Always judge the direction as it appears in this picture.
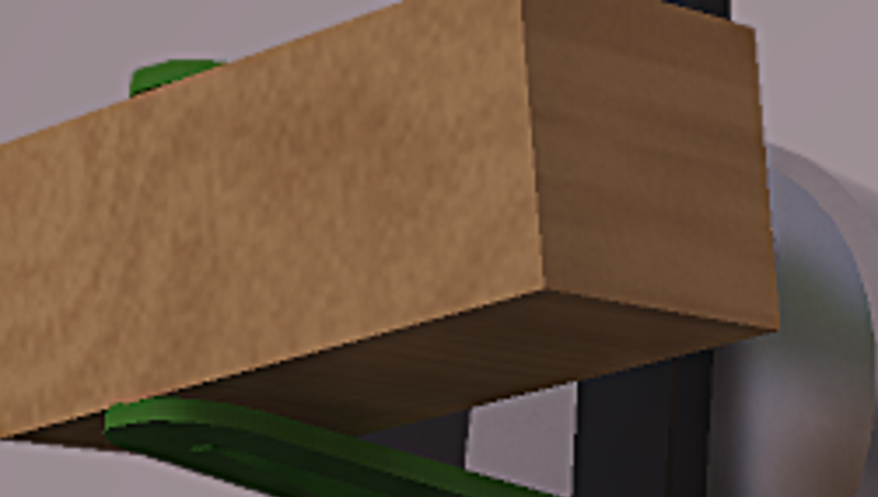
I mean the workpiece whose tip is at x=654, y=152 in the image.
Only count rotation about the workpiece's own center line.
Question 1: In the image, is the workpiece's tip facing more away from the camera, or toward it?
toward

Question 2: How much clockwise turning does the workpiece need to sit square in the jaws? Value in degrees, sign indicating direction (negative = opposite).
8

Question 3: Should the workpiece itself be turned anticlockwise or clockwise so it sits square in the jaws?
clockwise
